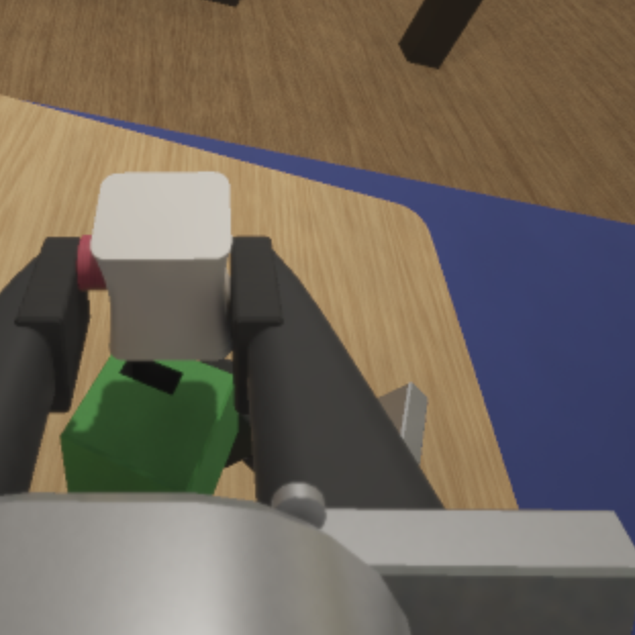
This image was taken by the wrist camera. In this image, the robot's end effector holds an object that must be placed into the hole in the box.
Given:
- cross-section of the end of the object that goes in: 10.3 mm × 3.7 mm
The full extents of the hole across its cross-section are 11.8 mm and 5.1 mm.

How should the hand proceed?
Tilt the object's back end 9.4 deg further from the camera, pivoting on its tip. Roll it 22.8 deg clockwise, as seen from its back end. Shift the object 5 mm to the left and 3 mm further from the camera. Then slide it straight in.
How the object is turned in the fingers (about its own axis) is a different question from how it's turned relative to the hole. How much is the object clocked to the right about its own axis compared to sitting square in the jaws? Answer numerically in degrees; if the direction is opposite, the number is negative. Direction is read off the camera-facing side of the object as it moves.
-0.3
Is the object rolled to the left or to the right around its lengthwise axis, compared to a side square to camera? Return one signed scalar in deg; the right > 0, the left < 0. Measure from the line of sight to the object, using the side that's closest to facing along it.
-7.4
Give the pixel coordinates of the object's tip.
x=175, y=351
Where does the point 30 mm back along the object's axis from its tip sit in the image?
x=165, y=245
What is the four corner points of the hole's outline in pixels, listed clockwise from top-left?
x=131, y=352, x=184, y=372, x=172, y=395, x=118, y=373
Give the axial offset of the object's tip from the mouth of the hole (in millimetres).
8 mm
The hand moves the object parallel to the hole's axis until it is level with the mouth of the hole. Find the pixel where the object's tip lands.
x=177, y=383
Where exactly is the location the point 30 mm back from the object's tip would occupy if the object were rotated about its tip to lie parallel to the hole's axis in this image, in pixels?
x=169, y=222
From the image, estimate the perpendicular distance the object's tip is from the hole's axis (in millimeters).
6 mm
